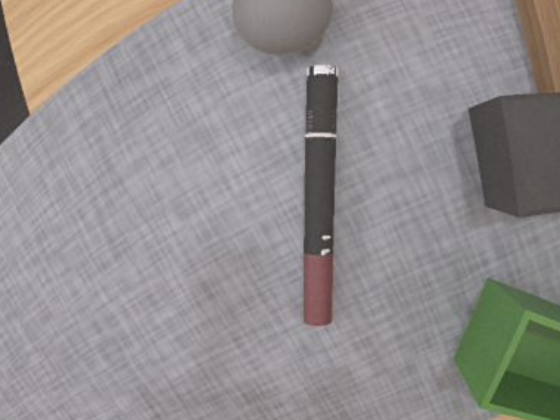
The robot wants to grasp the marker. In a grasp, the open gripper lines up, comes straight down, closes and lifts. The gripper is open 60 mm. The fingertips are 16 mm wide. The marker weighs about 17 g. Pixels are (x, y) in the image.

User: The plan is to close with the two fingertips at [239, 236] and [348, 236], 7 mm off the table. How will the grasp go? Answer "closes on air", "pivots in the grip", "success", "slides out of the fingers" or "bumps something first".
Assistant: success
